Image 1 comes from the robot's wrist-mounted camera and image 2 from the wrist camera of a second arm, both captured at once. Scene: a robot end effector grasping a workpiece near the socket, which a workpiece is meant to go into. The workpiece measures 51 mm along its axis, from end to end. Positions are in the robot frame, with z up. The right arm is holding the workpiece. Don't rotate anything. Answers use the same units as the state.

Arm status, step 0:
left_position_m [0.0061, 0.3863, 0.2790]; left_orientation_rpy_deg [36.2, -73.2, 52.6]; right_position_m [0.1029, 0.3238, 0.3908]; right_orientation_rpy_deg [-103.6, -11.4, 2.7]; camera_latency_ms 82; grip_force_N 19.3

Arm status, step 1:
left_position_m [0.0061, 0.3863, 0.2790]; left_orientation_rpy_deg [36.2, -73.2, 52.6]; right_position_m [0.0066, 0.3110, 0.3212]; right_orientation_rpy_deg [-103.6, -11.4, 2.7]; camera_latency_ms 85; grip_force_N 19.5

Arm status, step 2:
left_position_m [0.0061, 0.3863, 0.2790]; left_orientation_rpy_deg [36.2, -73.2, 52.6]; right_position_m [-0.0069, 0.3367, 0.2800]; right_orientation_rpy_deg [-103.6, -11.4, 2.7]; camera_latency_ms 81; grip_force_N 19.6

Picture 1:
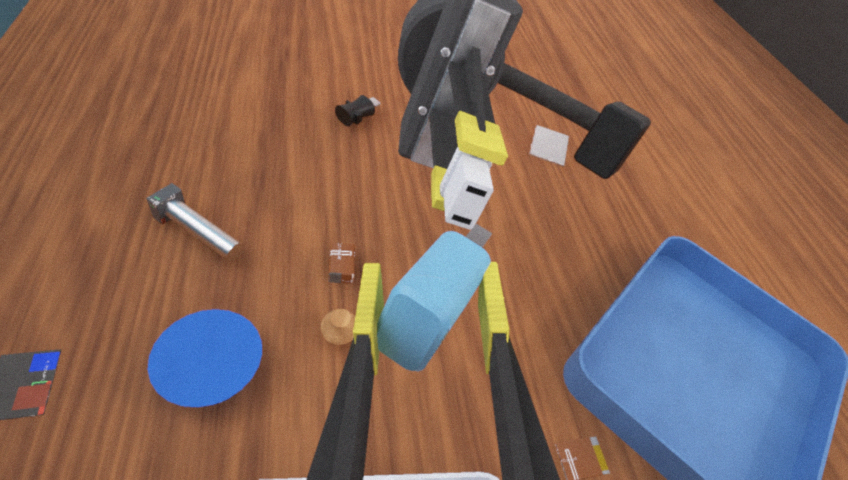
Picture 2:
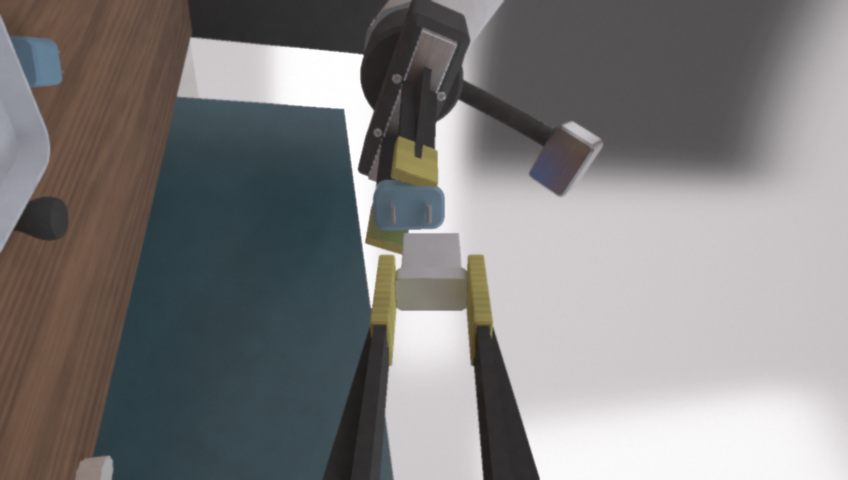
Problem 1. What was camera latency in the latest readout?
81 ms
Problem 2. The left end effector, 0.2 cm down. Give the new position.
[0.0061, 0.3863, 0.2770]
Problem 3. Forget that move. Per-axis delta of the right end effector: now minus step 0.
[-0.1098, 0.0129, -0.1108]
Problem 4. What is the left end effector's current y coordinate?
0.3863 m
